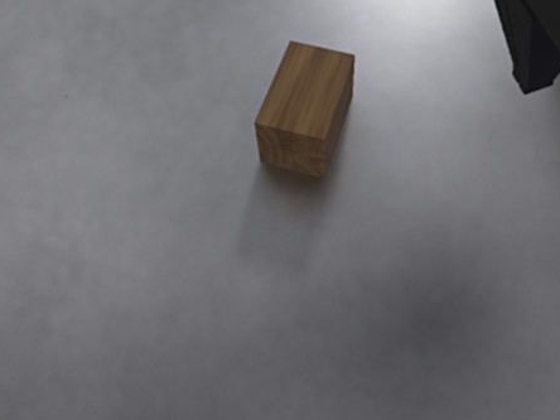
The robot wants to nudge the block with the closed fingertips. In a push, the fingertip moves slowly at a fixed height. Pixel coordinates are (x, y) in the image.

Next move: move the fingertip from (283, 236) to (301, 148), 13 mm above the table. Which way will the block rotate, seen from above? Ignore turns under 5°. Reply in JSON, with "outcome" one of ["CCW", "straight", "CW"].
{"outcome": "straight"}
